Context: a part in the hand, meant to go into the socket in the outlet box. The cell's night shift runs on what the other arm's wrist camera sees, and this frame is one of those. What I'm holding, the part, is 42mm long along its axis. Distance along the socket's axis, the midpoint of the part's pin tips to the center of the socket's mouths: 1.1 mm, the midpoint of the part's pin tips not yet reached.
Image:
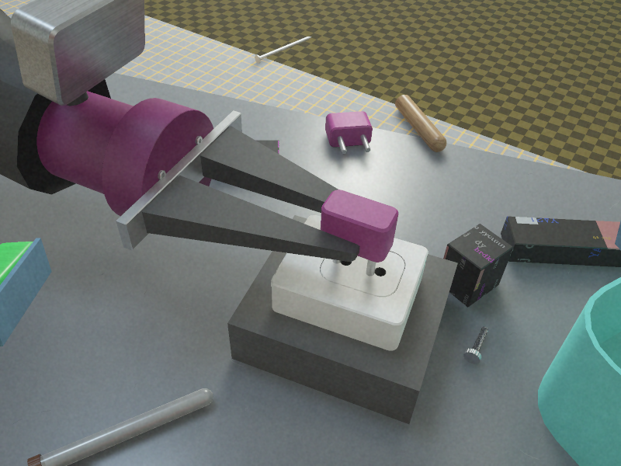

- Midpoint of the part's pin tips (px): (353, 267)
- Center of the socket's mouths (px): (362, 266)
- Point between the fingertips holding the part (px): (367, 237)
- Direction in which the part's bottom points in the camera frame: [-0.03, 0.70, 0.71]
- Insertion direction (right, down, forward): [-0.03, 0.70, 0.71]
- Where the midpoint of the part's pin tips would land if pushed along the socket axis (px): (352, 268)
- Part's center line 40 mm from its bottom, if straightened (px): (359, 210)
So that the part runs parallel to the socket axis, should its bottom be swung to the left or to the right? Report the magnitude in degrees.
0°
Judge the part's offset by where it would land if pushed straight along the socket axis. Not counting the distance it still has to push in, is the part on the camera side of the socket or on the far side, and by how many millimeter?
On the camera side, 2.6 mm.
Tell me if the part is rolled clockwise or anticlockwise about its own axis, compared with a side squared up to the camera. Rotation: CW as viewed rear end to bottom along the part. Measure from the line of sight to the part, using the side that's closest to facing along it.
Clockwise
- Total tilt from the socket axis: 0°
